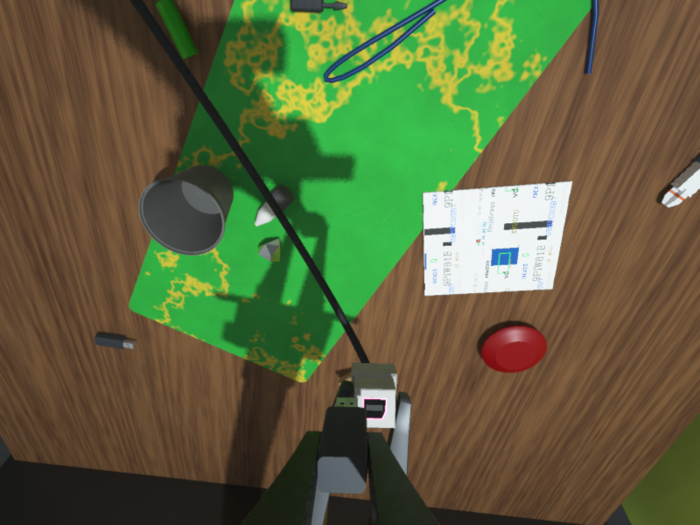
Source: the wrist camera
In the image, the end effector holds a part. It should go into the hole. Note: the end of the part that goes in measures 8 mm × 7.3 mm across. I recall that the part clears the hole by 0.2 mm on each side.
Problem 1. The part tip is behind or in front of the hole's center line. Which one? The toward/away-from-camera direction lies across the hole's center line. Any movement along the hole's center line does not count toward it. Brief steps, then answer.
Tip at (347, 406), hole at (374, 408)
Gap along the axis ≈ 1.3 mm
Pushed straight in, it lands at (347, 405)
Its miss has a component of 3.0 px toward the viewer
Scale that way ≈ 2.55 px/mm
Offset = 3.0 / 2.55 = 1.2 mm
Final answer: in front

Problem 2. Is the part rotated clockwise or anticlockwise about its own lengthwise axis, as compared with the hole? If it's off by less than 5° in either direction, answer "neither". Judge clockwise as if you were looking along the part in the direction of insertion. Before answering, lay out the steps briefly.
Across its tip, its midline runs from (336, 406) to (357, 407)
Matched to the hole, that would run from (336, 406) to (357, 407)
So it's rolled about 0°
Final answer: neither

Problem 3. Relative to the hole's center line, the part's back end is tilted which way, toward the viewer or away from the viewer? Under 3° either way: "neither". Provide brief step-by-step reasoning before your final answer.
Tip at (347, 406)
30 mm back along its center line: (343, 447)
If it were straight, that would be at (344, 447)
The difference has a component of 0.3 px away from the viewer
At about 3.16 px/mm, that's 0.3 / 3.16 = 0.1 mm
Its back end leans asin(0.1 / 30) = 0° that way
Final answer: neither

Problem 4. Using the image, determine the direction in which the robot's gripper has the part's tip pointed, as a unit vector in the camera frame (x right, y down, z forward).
[0.03, -0.07, 1.00]

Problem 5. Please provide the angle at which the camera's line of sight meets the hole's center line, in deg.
23°

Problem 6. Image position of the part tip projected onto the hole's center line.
(374, 410)
